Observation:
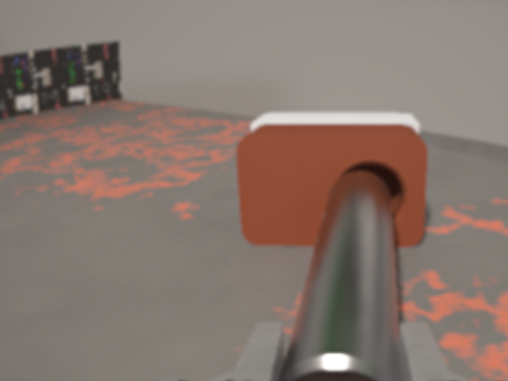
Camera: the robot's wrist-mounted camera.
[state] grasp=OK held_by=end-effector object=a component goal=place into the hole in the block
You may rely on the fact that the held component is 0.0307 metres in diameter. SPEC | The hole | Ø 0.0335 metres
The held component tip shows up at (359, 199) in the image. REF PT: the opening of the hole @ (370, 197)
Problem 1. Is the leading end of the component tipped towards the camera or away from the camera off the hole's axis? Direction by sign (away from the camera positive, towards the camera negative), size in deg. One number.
-4.1
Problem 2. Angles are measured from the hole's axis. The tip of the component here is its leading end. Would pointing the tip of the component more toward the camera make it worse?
Yes
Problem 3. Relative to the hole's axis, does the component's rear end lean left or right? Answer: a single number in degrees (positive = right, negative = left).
-2.6
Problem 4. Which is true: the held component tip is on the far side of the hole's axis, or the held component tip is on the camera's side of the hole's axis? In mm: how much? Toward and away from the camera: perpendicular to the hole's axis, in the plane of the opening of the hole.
camera's side, 1 mm
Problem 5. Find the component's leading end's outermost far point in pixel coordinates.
(361, 224)
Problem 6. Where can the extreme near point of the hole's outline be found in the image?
(369, 164)
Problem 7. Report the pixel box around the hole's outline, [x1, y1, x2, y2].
[337, 164, 404, 228]
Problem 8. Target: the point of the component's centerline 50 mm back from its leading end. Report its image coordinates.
(354, 248)
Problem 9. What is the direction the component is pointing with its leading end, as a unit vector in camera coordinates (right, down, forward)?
[0.08, -0.40, 0.91]
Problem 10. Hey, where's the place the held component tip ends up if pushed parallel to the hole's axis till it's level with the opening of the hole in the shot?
(359, 196)
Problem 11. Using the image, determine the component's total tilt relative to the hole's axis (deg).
4.9°
